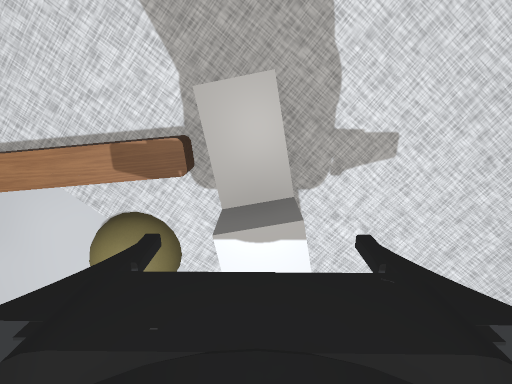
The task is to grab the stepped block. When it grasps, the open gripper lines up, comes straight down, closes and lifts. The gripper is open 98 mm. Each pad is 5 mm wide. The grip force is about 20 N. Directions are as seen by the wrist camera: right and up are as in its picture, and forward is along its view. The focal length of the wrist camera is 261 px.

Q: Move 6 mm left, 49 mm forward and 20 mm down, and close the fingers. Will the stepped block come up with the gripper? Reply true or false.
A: true

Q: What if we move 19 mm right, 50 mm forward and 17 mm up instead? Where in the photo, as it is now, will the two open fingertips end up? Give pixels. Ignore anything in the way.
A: (215, 202) and (355, 203)

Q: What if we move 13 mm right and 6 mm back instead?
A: (183, 242) and (386, 243)
